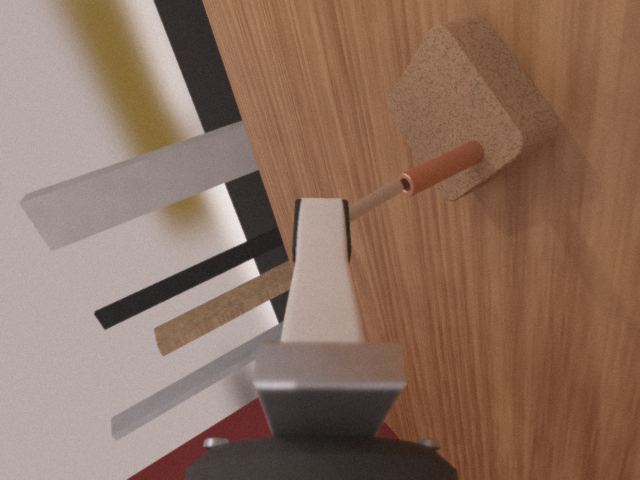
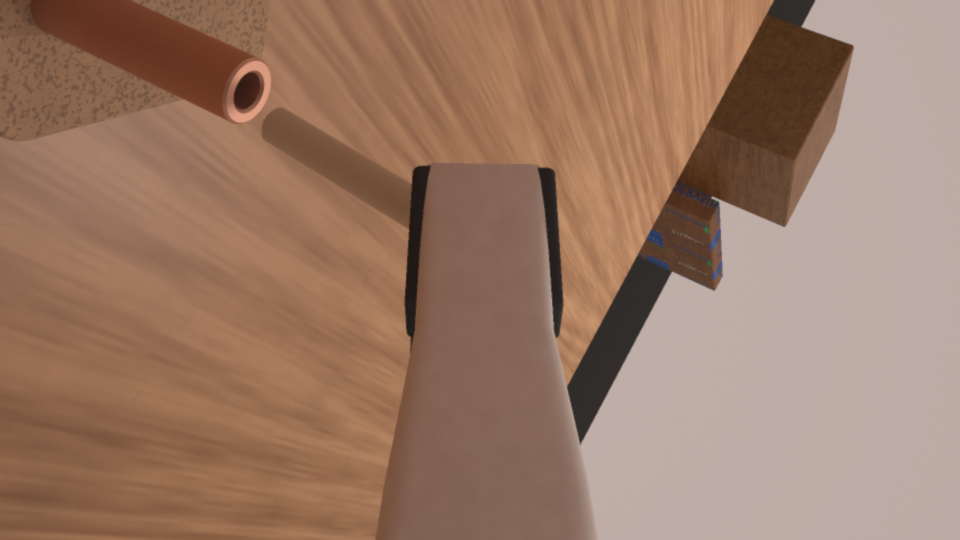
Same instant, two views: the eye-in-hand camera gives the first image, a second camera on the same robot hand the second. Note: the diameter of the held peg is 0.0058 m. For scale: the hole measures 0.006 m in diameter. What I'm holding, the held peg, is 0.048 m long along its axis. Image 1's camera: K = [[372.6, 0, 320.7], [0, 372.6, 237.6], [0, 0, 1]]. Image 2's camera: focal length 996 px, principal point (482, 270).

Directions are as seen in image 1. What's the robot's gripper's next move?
Tilt the held peg's rear end 4° toward the top of the picture and 4° to the far side, pivoting on its tip. Shift the held peg 0.11 cm toward the bottom of the picture and 0.32 cm to the far side. Then guide it straight in.
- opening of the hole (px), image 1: (405, 185)
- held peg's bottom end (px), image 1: (399, 185)
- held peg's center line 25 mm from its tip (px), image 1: (352, 212)
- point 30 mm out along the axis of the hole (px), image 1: (346, 213)
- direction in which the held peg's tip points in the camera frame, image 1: [0.79, -0.47, 0.40]
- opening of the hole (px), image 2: (249, 92)
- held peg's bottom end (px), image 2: (272, 123)
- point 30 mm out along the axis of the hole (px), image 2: (411, 168)
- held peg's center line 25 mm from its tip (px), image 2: (398, 199)
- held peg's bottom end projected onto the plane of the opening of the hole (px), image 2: (248, 111)
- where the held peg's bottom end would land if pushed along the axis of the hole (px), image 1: (408, 181)

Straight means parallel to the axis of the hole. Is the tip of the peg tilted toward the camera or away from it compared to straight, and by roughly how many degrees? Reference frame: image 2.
Away from the camera, 2°

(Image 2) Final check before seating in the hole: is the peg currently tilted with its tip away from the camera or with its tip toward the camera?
It is tilted with its tip 2° away from the camera.

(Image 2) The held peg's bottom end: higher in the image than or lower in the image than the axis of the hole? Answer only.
lower

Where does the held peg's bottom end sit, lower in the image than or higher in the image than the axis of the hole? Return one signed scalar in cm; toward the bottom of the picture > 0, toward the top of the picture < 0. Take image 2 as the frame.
0.27
